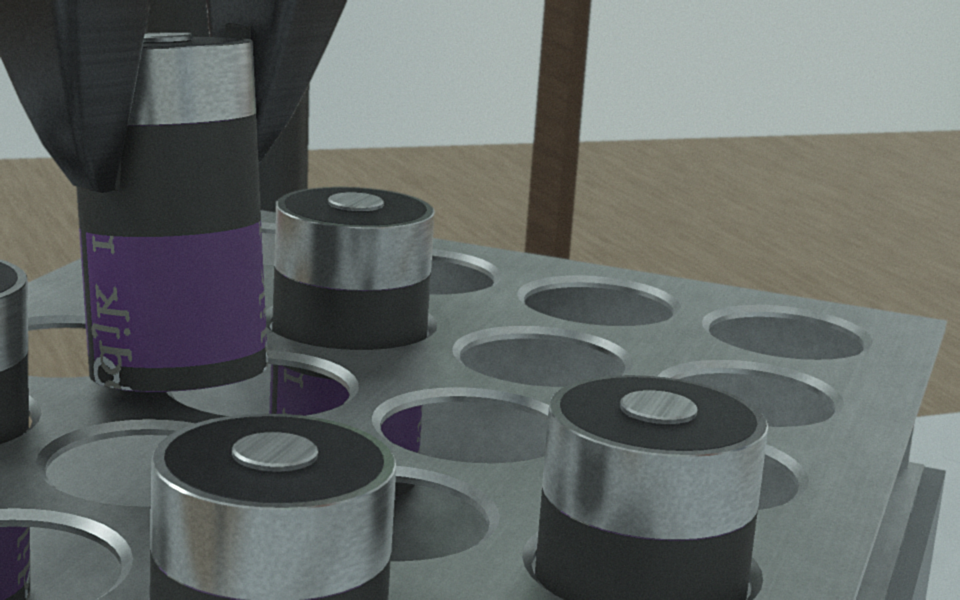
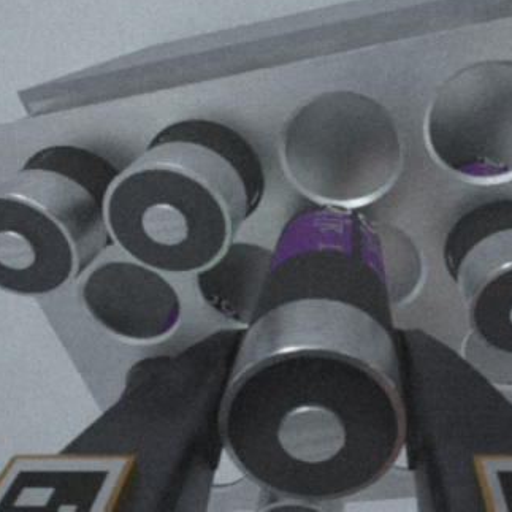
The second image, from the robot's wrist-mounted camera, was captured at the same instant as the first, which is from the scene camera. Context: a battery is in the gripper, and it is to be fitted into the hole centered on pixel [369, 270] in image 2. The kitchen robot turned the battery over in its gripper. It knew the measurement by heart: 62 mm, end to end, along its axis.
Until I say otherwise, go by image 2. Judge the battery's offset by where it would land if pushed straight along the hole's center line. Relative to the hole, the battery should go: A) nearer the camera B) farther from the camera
B
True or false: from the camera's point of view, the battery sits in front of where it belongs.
True
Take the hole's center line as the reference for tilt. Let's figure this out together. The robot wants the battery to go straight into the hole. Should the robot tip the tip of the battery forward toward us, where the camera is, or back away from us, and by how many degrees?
Forward toward us, 8 degrees.
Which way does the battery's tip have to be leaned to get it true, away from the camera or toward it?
Toward
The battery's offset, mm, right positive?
-13 mm
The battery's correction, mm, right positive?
13 mm
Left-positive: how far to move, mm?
-13 mm
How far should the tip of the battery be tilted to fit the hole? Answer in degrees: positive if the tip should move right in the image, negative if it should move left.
+2°
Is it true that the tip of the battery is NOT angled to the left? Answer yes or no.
no
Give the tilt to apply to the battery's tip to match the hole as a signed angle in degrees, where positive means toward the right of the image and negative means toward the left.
+2°
